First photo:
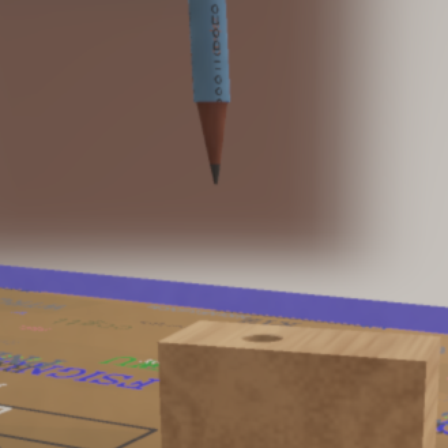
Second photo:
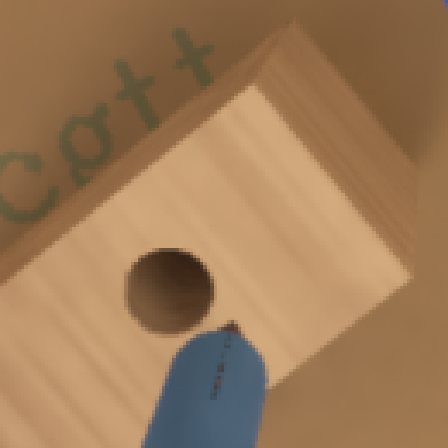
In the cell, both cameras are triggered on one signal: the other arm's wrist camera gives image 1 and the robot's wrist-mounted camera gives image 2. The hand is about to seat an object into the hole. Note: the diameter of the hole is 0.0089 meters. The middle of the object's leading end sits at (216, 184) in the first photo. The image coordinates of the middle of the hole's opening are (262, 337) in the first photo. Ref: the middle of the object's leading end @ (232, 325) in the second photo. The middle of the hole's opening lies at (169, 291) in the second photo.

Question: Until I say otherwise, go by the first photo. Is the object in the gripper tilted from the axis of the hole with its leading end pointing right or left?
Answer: Right
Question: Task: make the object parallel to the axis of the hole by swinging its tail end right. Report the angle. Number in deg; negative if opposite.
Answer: 2
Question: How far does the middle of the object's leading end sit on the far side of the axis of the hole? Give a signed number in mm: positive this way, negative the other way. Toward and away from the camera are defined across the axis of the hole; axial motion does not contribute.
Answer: 5.4
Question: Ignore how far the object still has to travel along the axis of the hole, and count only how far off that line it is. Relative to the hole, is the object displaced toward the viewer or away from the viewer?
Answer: Away from the viewer
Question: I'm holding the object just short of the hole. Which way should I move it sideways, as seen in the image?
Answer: Right.
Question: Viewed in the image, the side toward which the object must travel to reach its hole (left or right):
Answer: Right
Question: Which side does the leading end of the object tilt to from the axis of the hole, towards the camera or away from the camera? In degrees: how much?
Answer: 1° towards
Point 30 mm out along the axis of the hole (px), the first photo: (261, 199)
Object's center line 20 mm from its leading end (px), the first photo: (211, 86)
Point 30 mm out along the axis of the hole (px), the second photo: (124, 375)
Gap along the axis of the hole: 32.7 mm
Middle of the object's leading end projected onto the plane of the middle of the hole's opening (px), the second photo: (265, 241)
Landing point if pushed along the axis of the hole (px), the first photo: (218, 332)
